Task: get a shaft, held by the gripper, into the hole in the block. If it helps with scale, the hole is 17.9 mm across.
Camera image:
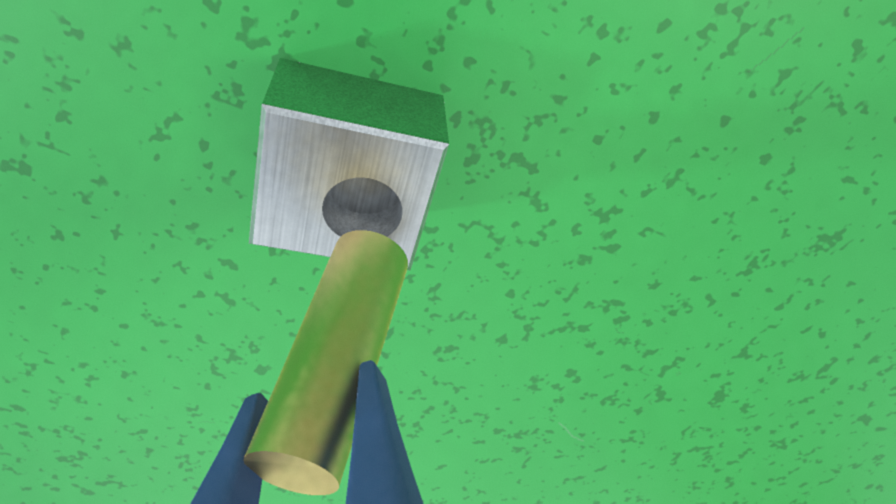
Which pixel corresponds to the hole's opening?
(362, 211)
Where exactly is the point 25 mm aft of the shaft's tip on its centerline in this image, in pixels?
(337, 350)
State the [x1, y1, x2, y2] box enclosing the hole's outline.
[322, 177, 402, 242]
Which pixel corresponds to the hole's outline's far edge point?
(360, 242)
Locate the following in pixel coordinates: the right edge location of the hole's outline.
(402, 214)
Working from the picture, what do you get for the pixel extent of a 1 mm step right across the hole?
4.5
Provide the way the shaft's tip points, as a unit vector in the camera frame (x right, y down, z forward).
[0.19, -0.73, 0.66]
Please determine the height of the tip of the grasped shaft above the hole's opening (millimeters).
7
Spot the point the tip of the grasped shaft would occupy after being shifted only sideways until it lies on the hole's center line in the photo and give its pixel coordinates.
(360, 230)
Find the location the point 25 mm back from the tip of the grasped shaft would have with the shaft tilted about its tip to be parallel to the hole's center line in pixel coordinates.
(366, 339)
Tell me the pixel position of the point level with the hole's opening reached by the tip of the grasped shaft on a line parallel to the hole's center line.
(372, 237)
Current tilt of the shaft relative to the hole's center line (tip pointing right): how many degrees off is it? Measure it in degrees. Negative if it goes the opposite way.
13
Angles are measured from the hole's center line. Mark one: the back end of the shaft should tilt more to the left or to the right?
right
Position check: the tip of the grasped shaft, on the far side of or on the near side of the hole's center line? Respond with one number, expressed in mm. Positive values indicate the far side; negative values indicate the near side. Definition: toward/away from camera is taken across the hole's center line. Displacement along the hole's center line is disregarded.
7
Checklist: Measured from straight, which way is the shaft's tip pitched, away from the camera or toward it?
The tip is pitched 11° toward the camera.
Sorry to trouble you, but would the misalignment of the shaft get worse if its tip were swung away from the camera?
No
